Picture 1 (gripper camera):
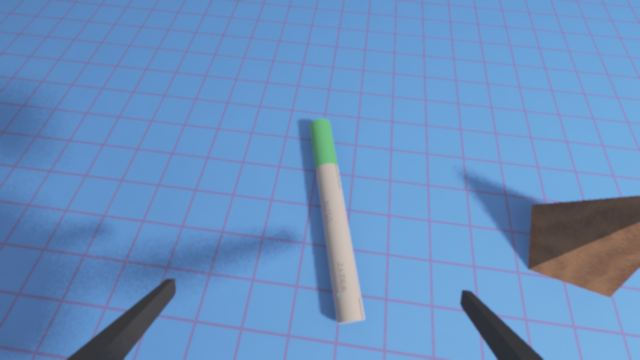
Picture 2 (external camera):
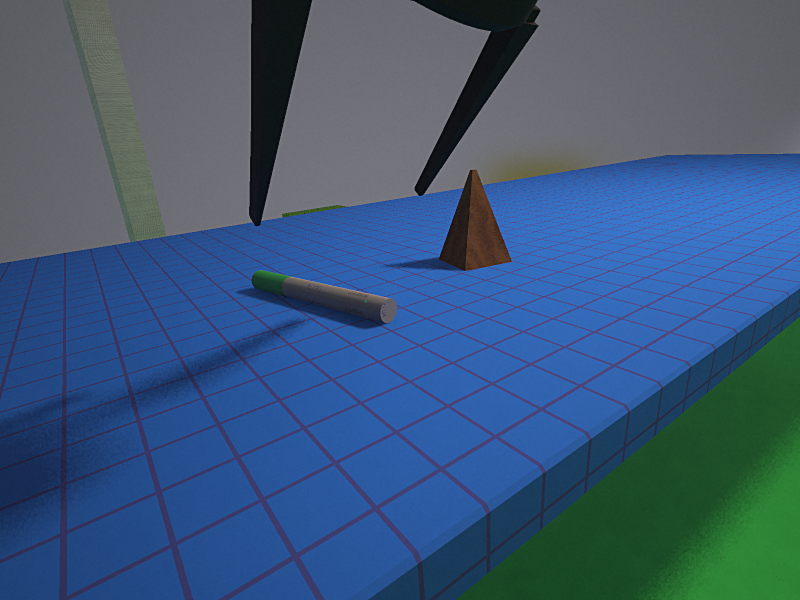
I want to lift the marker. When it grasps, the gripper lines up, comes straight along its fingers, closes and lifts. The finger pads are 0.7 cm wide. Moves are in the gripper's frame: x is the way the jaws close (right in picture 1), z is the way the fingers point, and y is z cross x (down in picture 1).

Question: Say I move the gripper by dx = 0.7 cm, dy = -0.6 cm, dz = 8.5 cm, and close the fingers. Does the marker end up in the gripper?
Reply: No

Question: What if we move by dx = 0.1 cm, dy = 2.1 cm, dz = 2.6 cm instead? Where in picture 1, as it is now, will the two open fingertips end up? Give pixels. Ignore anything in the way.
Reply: (205, 296) and (433, 305)

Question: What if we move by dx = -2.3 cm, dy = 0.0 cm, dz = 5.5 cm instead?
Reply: (181, 230) and (376, 238)

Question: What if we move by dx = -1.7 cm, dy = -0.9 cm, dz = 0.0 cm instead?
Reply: (128, 262) and (417, 274)

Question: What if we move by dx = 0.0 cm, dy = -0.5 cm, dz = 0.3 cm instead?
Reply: (178, 269) and (459, 280)
